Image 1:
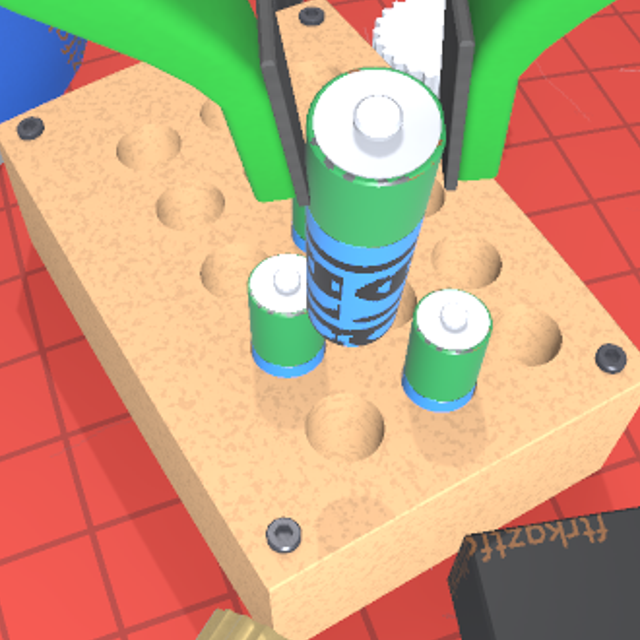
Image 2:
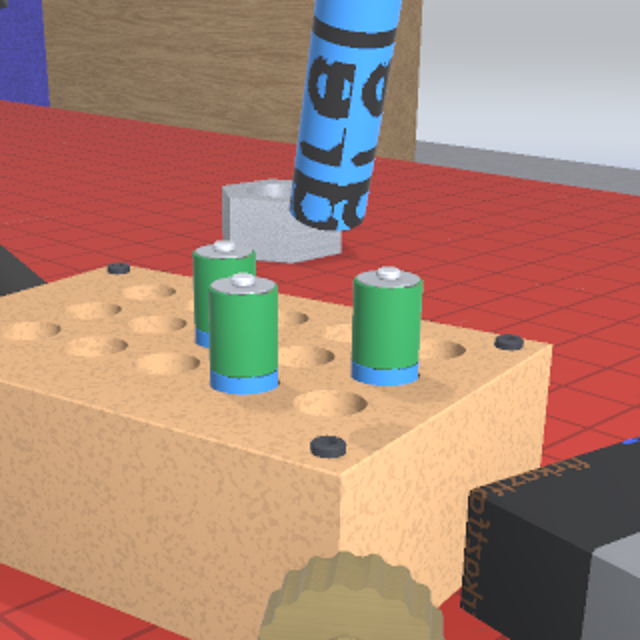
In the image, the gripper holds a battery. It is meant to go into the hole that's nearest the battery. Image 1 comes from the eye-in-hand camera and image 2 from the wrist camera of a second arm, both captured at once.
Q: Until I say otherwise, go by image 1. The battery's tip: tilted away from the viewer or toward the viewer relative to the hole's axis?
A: Away

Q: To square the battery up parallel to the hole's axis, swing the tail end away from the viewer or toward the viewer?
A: Away

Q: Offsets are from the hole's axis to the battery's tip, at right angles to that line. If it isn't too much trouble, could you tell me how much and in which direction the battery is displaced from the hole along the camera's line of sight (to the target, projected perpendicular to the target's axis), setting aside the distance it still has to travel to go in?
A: 1.8 mm away from the camera

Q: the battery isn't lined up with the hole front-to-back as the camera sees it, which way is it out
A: back, away from the camera

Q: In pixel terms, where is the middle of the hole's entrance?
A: (345, 427)

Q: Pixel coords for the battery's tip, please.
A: (352, 304)

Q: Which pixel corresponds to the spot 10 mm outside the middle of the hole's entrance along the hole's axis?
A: (348, 391)

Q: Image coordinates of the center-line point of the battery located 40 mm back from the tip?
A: (373, 146)

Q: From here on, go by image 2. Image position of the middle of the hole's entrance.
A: (329, 403)

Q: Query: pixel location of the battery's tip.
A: (326, 215)

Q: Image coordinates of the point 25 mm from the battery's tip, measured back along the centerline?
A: (353, 32)

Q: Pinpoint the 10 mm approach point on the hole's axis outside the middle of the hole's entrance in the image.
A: (331, 337)

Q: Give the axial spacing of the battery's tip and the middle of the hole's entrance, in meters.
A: 0.0271 m

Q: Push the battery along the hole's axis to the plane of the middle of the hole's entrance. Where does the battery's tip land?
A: (323, 399)

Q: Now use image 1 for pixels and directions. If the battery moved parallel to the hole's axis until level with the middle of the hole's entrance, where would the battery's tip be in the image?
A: (343, 415)
